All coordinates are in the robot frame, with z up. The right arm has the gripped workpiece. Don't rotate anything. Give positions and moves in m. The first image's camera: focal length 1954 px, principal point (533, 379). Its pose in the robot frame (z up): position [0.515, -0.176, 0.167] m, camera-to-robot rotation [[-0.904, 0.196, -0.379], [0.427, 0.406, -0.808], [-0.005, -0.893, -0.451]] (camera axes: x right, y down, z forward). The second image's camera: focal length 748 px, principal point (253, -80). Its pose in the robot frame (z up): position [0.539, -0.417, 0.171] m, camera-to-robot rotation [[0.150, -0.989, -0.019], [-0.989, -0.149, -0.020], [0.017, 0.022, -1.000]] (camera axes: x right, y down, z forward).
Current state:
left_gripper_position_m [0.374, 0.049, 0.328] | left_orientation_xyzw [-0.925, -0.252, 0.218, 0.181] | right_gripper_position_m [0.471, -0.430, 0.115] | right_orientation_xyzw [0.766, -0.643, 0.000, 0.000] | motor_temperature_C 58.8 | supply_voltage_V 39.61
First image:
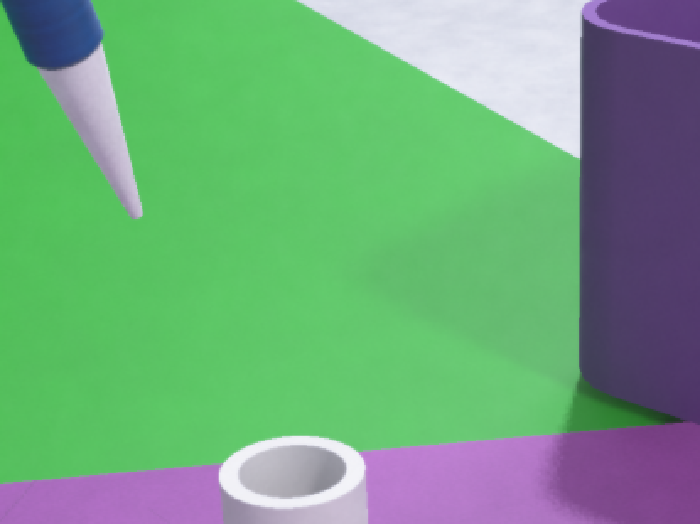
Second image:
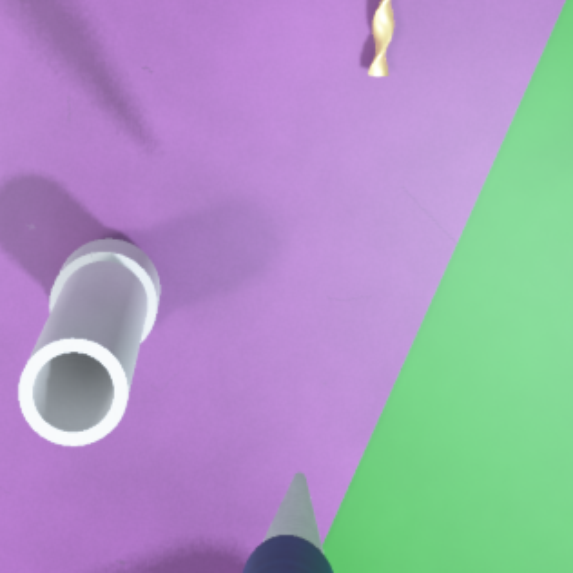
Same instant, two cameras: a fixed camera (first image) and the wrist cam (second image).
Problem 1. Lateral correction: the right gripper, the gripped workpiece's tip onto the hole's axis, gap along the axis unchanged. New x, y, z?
[0.462, -0.392, 0.115]
